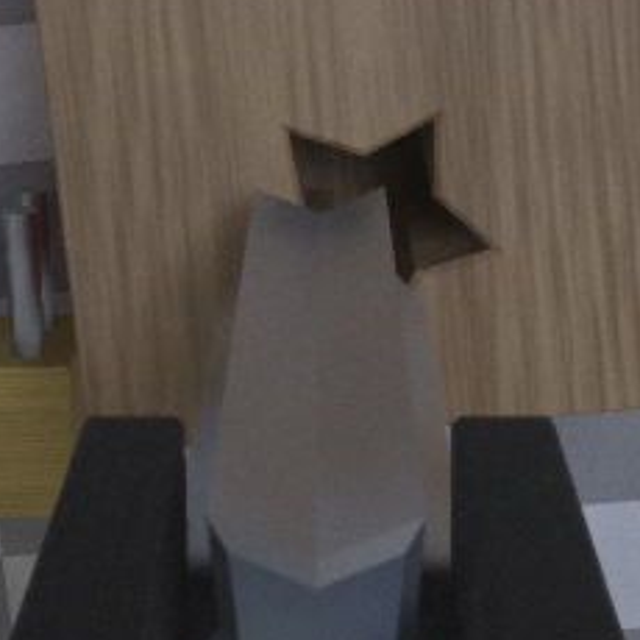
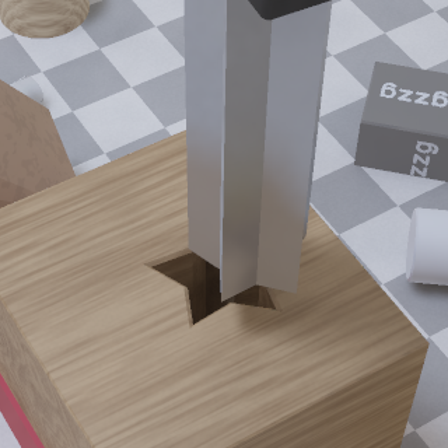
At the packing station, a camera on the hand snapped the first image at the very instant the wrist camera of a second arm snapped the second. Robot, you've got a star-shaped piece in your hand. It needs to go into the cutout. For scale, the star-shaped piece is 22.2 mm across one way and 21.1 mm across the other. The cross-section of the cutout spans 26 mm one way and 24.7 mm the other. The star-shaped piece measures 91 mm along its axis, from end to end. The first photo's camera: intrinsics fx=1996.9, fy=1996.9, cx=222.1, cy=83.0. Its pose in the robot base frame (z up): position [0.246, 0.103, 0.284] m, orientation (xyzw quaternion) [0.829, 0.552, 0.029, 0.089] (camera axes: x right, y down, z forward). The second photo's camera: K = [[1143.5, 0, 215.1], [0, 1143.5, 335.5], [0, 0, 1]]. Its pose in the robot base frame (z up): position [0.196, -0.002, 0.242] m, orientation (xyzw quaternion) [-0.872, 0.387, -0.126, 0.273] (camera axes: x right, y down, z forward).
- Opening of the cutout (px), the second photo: [221, 269]
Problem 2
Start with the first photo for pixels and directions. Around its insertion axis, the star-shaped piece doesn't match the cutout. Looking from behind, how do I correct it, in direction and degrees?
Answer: Counter-clockwise by 5°
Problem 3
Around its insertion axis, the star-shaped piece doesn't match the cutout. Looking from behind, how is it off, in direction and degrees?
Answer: Clockwise by 5°
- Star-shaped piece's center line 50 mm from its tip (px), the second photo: [261, 51]
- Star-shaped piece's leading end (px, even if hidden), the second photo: [250, 261]
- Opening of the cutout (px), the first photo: [370, 224]
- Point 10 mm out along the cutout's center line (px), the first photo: [372, 247]
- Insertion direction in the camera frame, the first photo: [0.05, -0.18, 0.98]
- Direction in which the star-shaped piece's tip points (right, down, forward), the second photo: [-0.01, 0.57, 0.82]
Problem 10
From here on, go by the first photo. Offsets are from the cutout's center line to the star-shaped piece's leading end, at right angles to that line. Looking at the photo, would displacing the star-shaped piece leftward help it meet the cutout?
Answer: No
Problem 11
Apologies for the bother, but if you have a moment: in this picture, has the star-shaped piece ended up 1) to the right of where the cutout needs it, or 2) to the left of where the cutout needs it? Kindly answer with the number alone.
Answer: 2
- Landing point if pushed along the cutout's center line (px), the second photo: [249, 284]
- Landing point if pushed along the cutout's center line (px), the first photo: [320, 252]
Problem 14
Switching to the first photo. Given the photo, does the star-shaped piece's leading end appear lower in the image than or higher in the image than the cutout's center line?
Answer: Lower
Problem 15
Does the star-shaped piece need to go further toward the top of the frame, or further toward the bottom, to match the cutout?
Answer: Further toward the top
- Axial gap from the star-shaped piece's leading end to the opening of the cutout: 7.0 mm
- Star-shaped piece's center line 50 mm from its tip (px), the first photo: [319, 433]
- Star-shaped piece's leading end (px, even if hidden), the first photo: [320, 269]
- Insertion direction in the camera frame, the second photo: [-0.01, 0.57, 0.82]
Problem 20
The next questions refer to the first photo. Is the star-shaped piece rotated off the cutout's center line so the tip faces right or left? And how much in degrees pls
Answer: 0 degrees
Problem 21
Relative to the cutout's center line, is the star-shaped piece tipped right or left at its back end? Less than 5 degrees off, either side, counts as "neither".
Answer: neither
